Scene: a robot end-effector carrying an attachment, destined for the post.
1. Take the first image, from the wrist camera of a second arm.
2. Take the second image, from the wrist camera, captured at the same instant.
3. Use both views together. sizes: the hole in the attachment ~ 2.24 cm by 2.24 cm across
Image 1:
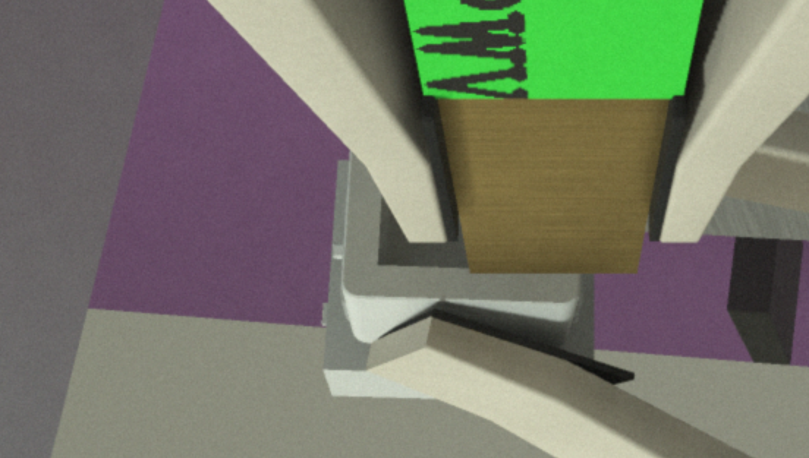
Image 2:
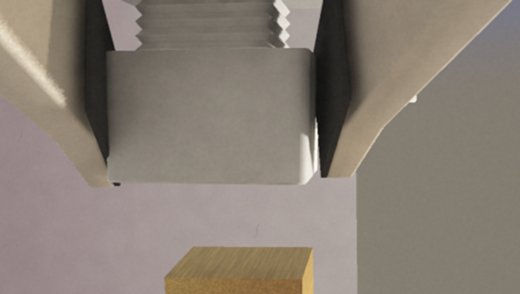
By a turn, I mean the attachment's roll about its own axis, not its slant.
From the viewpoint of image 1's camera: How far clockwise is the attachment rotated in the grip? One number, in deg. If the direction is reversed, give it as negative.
-10
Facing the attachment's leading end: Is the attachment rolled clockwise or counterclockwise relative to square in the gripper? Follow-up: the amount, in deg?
Counterclockwise, 10°
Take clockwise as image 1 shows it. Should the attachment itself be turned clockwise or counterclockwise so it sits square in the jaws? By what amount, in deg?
Clockwise, 10°
